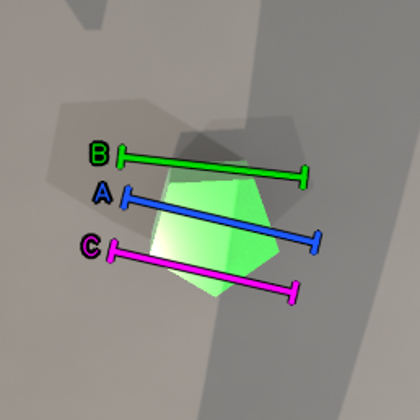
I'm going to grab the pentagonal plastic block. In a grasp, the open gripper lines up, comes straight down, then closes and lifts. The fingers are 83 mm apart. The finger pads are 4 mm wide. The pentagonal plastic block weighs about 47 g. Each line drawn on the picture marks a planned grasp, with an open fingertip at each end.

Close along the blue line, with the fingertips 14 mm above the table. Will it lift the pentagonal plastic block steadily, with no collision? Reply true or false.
true
